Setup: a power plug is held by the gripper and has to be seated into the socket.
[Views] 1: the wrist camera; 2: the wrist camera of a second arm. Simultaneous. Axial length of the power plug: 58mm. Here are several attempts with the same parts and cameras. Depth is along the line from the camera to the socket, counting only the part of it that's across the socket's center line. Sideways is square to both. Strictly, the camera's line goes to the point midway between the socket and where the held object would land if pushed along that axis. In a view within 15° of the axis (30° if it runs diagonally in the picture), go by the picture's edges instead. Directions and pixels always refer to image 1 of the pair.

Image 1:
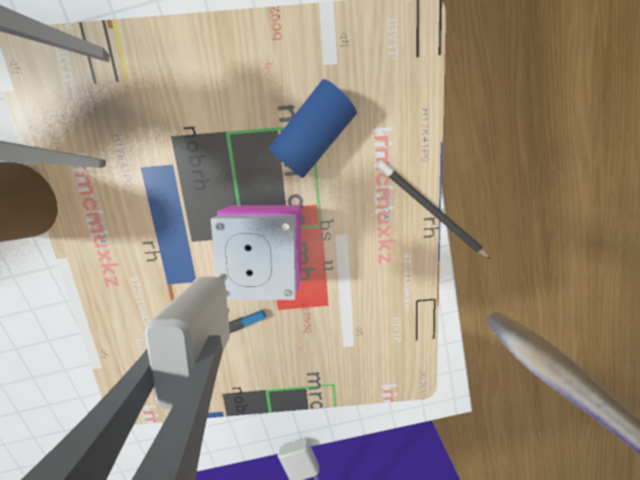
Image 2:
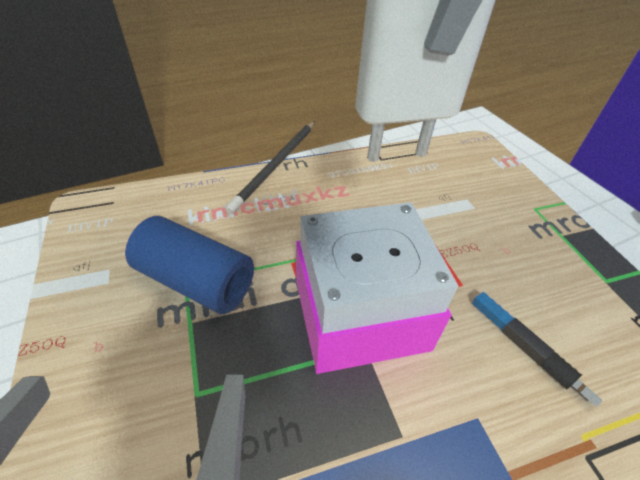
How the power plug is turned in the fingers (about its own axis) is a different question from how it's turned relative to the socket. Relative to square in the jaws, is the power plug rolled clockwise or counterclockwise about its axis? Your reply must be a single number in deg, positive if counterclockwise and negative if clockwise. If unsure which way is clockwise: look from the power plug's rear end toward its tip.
0
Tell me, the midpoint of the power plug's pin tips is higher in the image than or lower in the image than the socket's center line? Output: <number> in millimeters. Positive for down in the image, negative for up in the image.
0.0
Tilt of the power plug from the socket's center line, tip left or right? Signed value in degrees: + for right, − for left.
0
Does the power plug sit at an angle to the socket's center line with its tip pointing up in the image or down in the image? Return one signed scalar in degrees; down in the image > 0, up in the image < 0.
0
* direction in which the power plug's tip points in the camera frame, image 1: [-0.02, -0.24, 0.97]

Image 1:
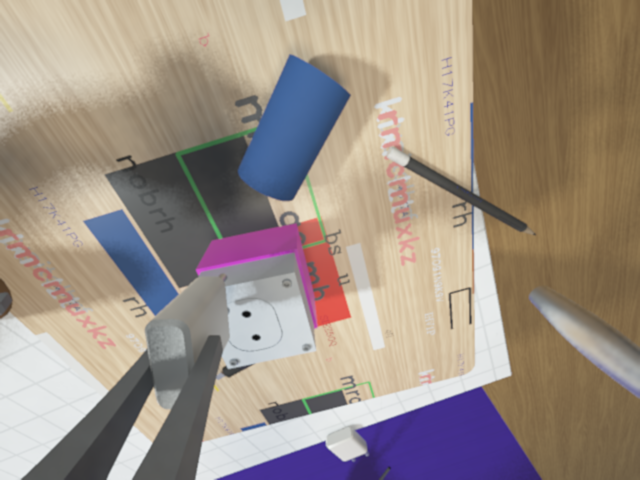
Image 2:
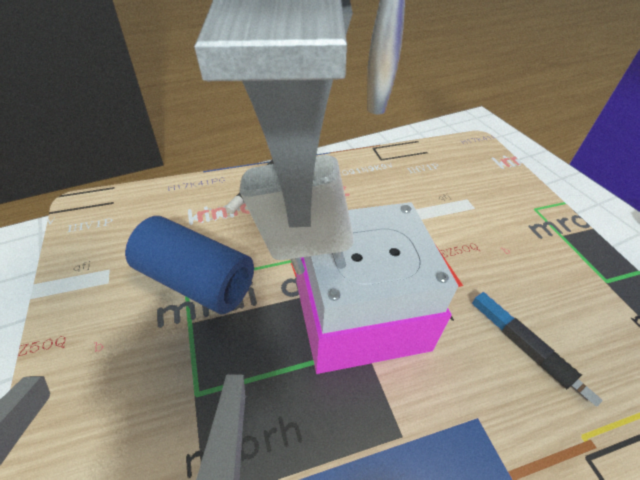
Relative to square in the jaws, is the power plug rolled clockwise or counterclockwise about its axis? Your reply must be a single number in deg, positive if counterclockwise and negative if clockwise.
0
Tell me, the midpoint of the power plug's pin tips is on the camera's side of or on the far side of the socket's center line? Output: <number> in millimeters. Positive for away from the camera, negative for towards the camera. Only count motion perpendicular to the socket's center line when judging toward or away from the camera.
-22.3
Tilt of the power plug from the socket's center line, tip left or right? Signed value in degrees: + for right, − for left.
+7
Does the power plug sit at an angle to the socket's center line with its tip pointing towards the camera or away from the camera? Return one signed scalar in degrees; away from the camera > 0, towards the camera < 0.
+12
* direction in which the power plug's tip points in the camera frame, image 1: [-0.02, -0.24, 0.97]

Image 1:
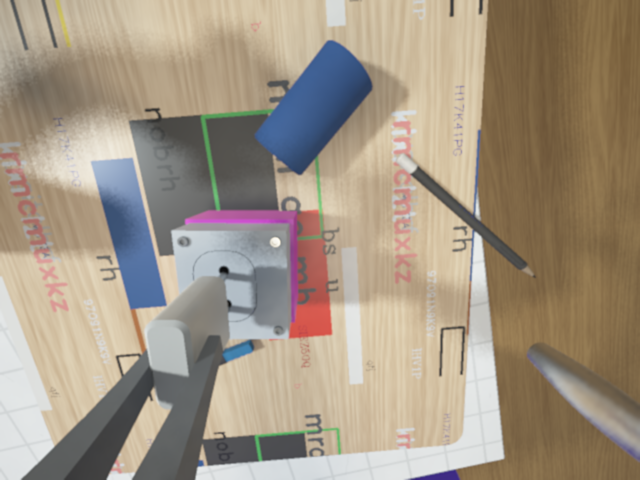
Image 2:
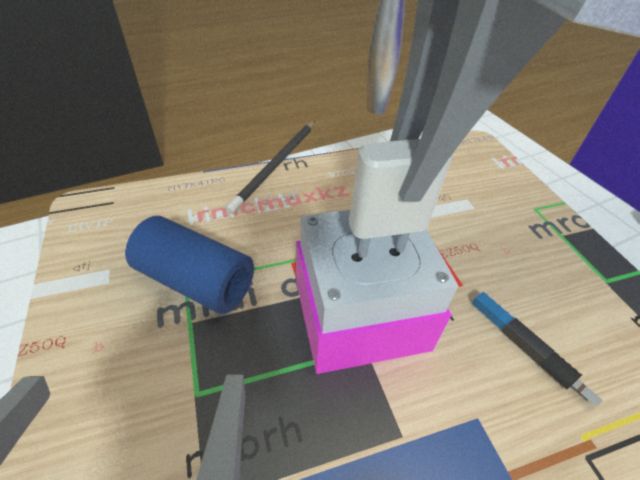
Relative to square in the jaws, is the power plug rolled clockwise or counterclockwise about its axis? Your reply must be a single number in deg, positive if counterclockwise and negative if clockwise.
0
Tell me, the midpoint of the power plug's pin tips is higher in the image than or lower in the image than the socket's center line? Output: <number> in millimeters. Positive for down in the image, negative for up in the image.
+2.6
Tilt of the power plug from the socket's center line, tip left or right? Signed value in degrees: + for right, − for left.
0
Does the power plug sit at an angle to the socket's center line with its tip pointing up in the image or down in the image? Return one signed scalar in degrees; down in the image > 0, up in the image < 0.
-1
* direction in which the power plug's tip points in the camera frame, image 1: [-0.02, -0.25, 0.97]

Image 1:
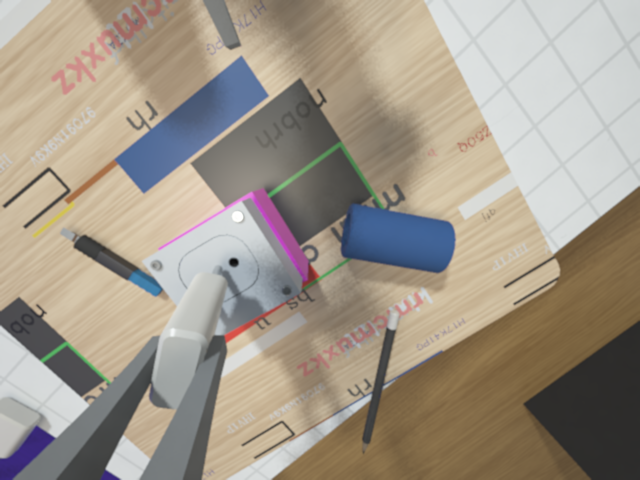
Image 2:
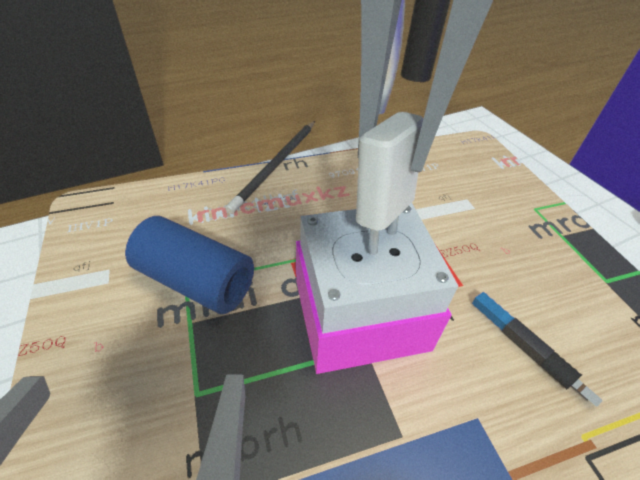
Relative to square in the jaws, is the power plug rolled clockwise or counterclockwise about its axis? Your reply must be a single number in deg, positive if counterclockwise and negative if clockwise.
-19
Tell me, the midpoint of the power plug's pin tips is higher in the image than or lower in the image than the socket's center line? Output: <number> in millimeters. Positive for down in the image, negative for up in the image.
+6.1
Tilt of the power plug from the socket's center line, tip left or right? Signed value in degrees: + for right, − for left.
-6
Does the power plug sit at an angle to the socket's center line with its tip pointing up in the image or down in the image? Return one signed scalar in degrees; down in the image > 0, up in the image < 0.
-8
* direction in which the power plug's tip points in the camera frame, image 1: [-0.13, -0.37, 0.92]

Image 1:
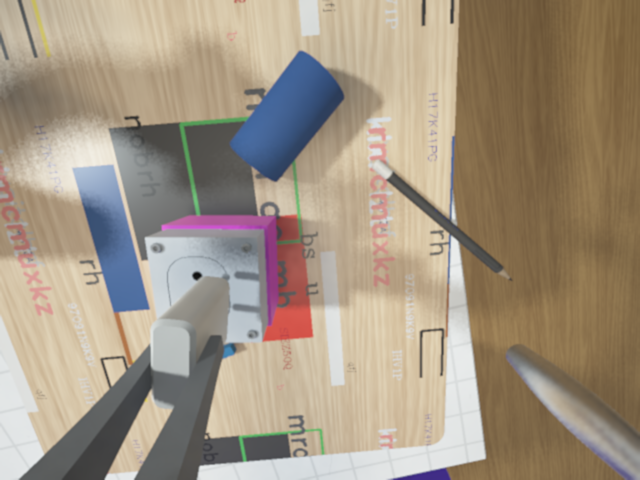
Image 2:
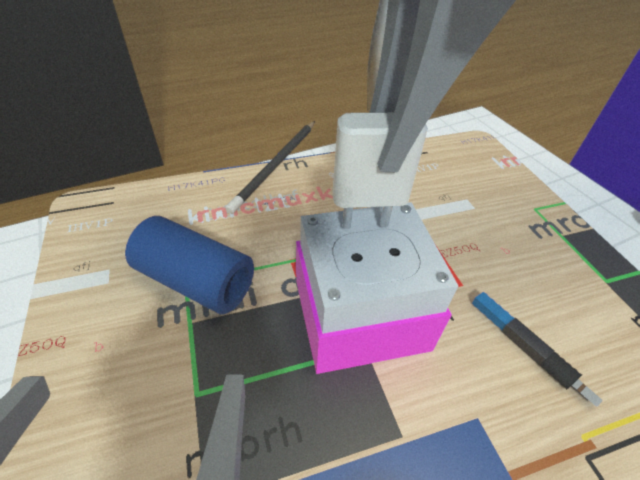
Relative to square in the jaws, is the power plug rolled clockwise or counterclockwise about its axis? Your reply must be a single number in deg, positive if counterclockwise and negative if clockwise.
-7
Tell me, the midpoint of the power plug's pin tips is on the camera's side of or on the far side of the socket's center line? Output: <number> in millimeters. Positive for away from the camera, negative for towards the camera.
-11.1
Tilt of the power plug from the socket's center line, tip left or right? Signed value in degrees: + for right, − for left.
0
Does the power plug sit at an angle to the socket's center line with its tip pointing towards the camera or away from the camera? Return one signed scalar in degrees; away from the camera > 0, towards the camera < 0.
0
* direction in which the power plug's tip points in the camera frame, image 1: [-0.02, -0.24, 0.97]
